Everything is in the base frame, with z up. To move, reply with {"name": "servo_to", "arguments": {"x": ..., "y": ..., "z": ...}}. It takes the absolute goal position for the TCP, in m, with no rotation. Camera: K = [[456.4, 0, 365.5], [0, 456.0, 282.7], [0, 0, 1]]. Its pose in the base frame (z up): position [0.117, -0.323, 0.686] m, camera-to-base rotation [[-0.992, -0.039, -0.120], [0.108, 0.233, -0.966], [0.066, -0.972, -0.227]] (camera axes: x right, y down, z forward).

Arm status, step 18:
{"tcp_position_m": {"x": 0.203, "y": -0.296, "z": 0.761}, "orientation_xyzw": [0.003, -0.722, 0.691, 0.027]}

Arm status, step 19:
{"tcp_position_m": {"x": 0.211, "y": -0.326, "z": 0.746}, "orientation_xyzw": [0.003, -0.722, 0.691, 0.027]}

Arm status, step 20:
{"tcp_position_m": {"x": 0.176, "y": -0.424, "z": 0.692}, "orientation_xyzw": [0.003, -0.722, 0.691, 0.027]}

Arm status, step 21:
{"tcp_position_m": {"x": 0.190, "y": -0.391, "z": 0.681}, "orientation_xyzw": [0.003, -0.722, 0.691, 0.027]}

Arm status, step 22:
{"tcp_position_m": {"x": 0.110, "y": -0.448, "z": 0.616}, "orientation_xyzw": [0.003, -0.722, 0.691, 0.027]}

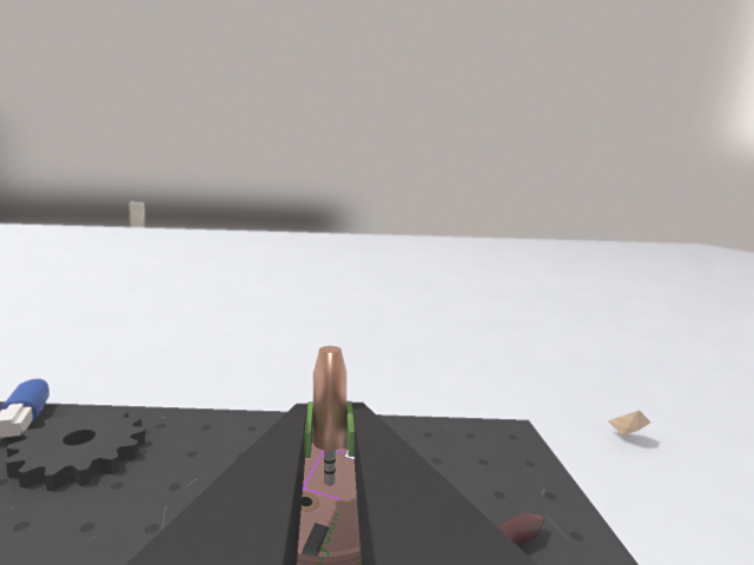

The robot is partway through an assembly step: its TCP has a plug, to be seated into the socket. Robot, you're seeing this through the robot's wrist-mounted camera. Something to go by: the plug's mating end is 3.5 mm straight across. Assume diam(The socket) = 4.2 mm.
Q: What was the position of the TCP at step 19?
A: {"x": 0.211, "y": -0.326, "z": 0.746}
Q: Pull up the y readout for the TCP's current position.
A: -0.448
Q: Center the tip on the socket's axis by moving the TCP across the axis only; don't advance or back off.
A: {"name": "servo_to", "arguments": {"x": 0.116, "y": -0.447, "z": 0.617}}
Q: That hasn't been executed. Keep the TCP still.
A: {"name": "servo_to", "arguments": {"x": 0.110, "y": -0.448, "z": 0.616}}
